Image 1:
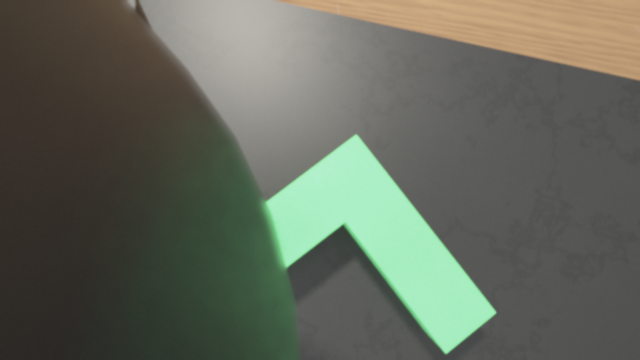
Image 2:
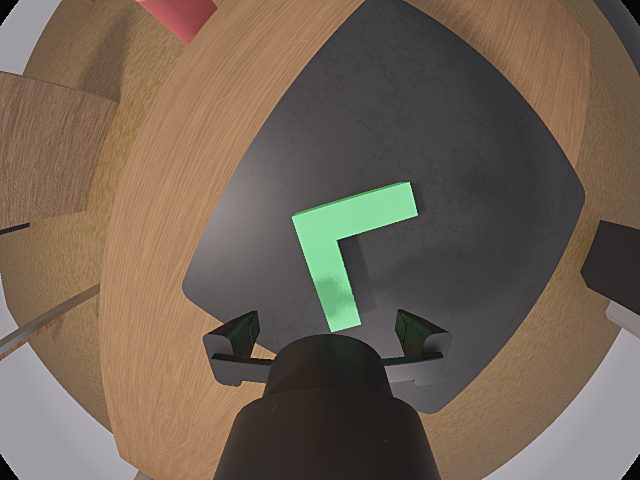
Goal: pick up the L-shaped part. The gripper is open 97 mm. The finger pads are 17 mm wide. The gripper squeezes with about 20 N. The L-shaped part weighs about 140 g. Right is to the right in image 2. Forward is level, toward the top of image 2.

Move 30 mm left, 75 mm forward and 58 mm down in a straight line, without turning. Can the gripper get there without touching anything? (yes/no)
no
